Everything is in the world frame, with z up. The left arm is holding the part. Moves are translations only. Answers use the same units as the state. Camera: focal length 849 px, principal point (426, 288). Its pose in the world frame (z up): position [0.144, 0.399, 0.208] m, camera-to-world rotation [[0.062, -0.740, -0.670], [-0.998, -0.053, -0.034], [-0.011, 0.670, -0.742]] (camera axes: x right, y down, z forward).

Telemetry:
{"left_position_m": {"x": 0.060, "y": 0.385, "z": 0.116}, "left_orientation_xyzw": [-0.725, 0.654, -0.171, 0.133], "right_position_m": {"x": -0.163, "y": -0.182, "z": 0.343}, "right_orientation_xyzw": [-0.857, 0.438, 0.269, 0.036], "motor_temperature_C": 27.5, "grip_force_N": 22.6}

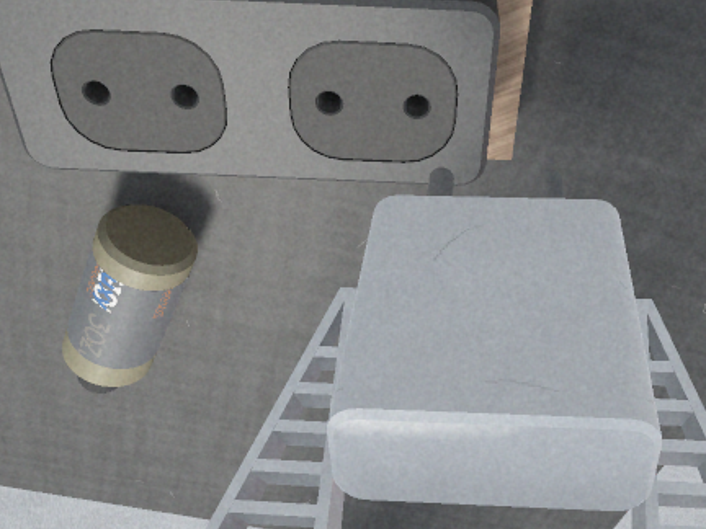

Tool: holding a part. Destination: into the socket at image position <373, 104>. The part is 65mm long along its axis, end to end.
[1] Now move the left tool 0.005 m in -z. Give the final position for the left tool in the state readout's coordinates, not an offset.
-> {"x": 0.060, "y": 0.385, "z": 0.111}
